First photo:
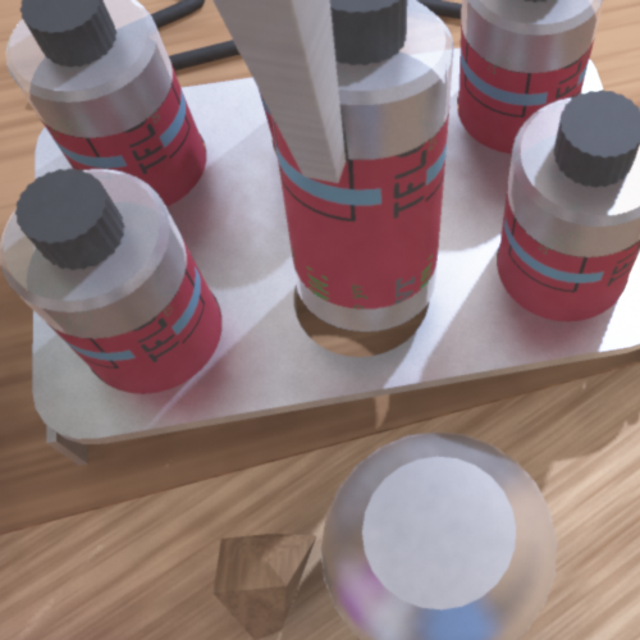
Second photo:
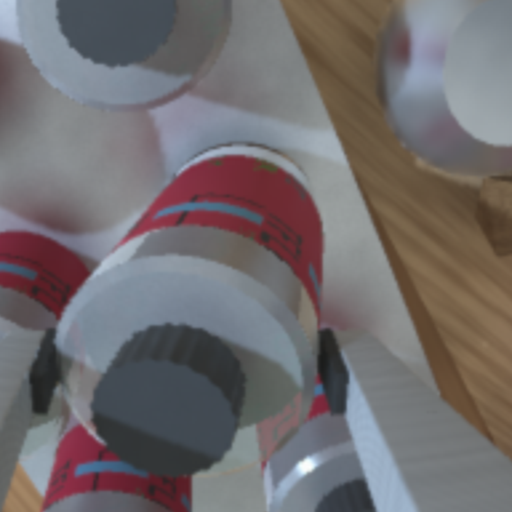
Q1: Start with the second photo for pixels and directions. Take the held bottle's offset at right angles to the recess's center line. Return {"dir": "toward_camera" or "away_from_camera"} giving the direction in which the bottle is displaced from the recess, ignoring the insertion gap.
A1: {"dir": "toward_camera"}
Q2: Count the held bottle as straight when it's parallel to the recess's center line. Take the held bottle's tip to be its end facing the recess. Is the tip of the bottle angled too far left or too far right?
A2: Too far right
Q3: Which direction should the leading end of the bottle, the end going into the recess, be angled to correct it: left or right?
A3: left
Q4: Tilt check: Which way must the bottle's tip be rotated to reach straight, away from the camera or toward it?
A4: The tip must be rotated 3° toward the camera.
